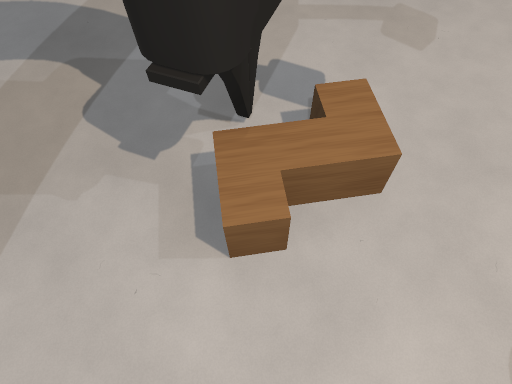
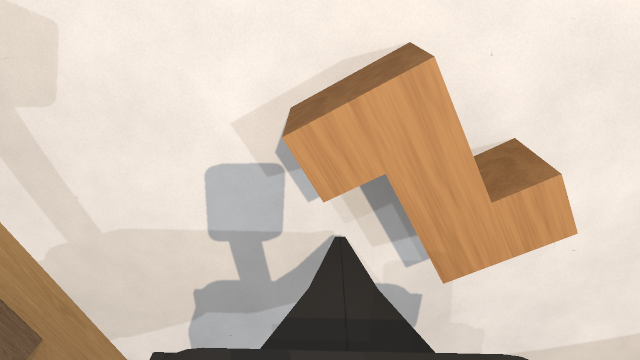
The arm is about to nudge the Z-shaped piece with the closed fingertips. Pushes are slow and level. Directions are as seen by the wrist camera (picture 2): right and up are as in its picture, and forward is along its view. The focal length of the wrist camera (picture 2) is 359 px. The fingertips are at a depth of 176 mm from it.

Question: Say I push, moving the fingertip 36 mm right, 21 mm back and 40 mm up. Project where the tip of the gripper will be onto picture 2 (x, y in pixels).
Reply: [426, 157]

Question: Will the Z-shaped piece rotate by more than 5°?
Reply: Yes.
